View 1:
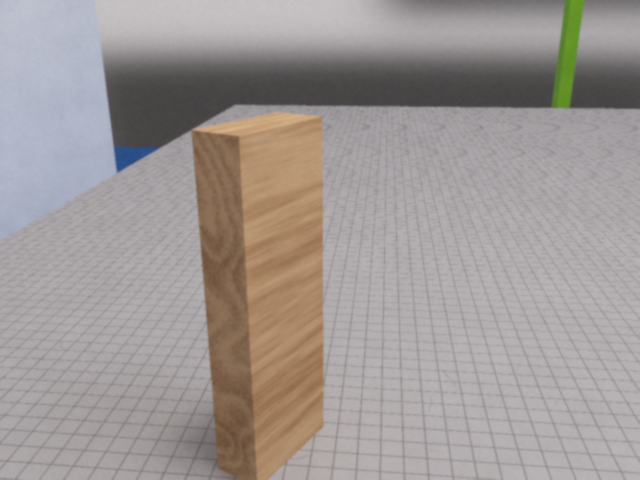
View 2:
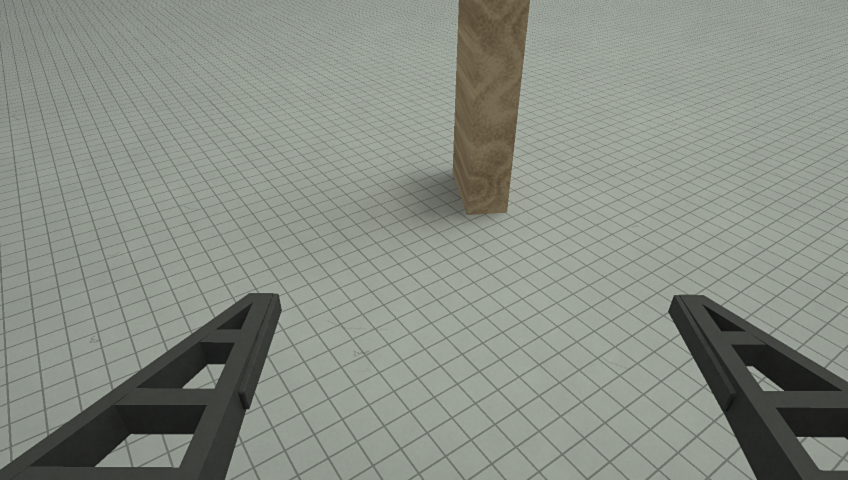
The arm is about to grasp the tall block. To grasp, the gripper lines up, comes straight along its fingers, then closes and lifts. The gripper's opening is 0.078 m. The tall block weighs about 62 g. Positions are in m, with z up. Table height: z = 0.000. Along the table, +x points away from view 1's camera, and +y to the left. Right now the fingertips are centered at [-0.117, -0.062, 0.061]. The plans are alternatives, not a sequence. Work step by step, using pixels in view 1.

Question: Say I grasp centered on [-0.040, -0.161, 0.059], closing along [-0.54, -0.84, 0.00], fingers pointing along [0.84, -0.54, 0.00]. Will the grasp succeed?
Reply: Open fingertips: [140, 318] and [326, 385]
Their height above the table: 0.059 m
Way in: clear.
Between the pads: nothing. They close 0.006 m short of it.
Answer: No.

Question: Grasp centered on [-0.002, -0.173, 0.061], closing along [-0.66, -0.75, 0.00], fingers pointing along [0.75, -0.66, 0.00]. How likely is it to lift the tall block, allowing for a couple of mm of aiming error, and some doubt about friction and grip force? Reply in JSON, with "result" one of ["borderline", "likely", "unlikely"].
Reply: Open fingertips: [203, 268] and [349, 326]
Their height above the table: 0.061 m
Way in: clear.
The fingers overlap it by 0.031 m from their tips.
Width at the pads: 0.018 m
Once gripped, the pads press on it about 5° from head-on.
Weight: about 62 g
Center of mass: [267, 301]
The pads can hold that.
Answer: {"result": "likely"}

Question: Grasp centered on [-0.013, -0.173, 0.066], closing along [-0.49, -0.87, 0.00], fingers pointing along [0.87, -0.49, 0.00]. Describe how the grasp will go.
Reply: Open fingertips: [184, 273] and [366, 319]
Their height above the table: 0.066 m
Way in: clear.
The fingers overlap it by 0.023 m from their tips.
Width at the pads: 0.020 m
Once gripped, the pads press on it head-on.
Weight: about 62 g
Center of mass: [267, 301]
The pads can hold that.
Answer: It's held firmly, and lifts cleanly.

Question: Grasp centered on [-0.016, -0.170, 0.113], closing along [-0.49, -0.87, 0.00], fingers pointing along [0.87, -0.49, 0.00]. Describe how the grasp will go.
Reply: Open fingertips: [160, 153] and [357, 179]
Their height above the table: 0.113 m
Way in: clear.
The fingers overlap it by 0.019 m from their tips.
Width at the pads: 0.020 m
Once gripped, the pads press on it head-on.
Weight: about 62 g
Center of mass: [267, 301]
The pads can hold that.
Answer: It's held firmly, and lifts cleanly.

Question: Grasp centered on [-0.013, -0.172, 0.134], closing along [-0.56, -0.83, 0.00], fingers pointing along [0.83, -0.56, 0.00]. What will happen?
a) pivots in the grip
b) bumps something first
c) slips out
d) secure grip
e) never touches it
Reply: Open fingertips: [171, 91] and [361, 108]
Their height above the table: 0.134 m
Way in: clear.
Between the pads: nothing. They close 0.005 m to the side of it.
Answer: e

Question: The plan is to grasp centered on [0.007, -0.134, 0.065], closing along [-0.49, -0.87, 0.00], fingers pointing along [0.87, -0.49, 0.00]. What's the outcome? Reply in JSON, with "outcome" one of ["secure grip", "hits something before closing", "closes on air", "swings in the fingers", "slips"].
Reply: Open fingertips: [100, 255] and [252, 293]
Their height above the table: 0.065 m
Way in: a finger hits the tall block at [230, 314].
Answer: {"outcome": "hits something before closing"}
